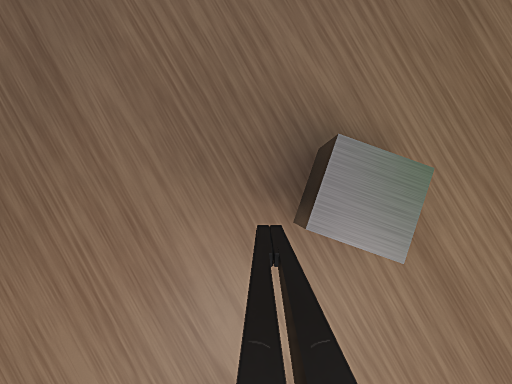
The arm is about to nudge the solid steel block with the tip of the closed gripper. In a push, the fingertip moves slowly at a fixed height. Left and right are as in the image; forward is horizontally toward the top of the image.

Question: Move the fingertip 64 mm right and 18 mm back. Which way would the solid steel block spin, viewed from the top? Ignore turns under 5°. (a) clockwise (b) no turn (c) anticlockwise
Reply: b

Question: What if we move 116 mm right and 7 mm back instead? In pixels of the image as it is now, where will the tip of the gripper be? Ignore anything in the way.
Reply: [469, 241]

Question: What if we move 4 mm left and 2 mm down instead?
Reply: [262, 229]

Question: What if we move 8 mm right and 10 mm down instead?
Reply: [281, 228]

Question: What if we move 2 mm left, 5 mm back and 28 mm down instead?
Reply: [263, 232]
